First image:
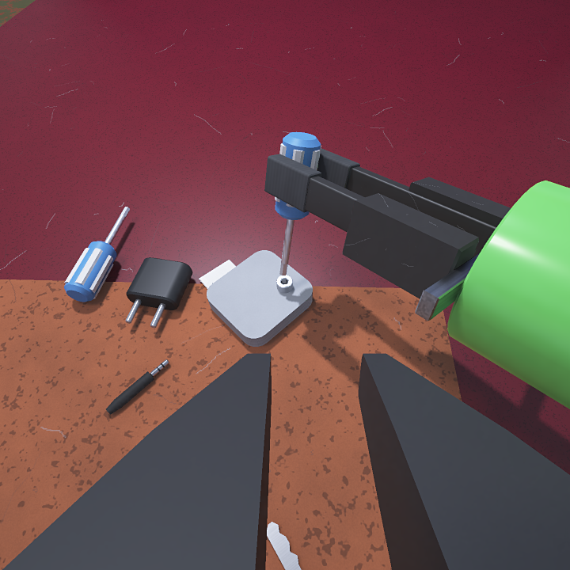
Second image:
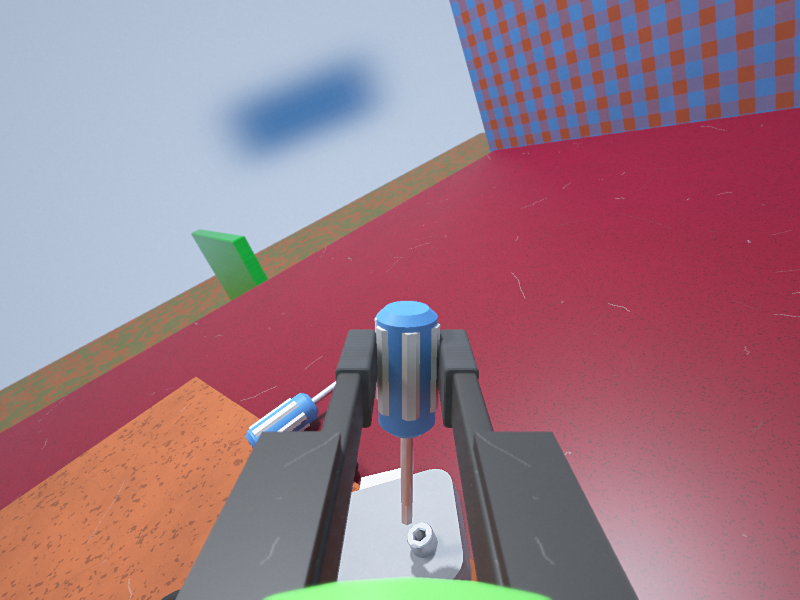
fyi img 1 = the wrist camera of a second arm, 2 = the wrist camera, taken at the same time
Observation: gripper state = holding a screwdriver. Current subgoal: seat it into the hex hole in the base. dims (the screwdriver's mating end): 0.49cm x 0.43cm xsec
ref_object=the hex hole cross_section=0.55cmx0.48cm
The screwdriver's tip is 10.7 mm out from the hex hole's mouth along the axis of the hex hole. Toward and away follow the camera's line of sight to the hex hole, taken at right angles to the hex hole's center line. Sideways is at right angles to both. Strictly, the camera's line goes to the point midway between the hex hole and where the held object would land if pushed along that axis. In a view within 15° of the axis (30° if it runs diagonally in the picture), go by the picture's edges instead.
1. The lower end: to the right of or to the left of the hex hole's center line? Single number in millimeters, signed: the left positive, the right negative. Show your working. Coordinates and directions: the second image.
Lower end at [406, 521], hex hole at [419, 534]
Gap along the axis ≈ 10.7 mm
Pushed straight in, it lands at [415, 537]
Its miss has a component of 4.9 px to the left
Scale that way ≈ 2.45 px/mm
Offset = 4.9 / 2.45 = 2.0 mm
So: +2.0

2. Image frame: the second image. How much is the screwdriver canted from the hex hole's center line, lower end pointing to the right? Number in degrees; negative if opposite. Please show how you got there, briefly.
Lower end at [406, 521]
50 mm back along its center line: [406, 414]
If it were straight, that would be at [359, 433]
The difference has a component of 50.6 px to the right
At about 2.75 px/mm, that's 50.6 / 2.75 = 18.4 mm
Its top leans asin(18.4 / 50) = 22° that way, so its lower end points to the left
So: -22

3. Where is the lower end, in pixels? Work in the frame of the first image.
[283, 274]

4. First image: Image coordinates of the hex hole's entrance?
[284, 281]

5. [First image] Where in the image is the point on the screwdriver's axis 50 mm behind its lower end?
[292, 206]

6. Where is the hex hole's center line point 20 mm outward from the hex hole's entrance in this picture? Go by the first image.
[283, 263]

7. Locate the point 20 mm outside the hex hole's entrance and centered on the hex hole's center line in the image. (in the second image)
[402, 503]

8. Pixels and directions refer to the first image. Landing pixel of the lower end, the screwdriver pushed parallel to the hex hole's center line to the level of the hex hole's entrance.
[283, 283]

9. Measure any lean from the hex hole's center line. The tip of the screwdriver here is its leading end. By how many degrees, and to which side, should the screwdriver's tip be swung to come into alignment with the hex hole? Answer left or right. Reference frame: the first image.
10 degrees, right

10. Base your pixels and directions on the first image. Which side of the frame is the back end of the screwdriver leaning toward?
Right
